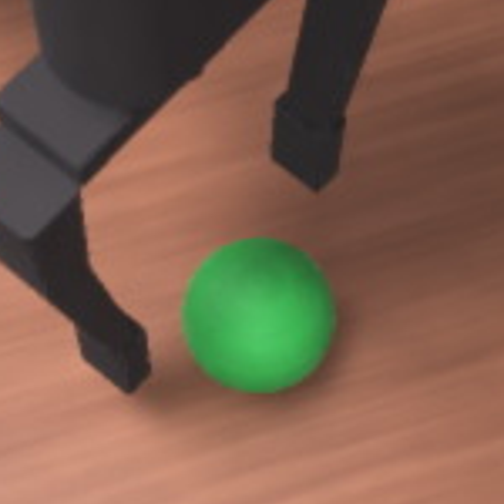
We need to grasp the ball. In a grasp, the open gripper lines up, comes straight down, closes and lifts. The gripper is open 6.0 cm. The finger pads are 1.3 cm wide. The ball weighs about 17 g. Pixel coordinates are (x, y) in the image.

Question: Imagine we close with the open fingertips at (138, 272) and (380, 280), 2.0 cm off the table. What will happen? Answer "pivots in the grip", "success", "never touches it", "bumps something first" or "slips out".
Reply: success
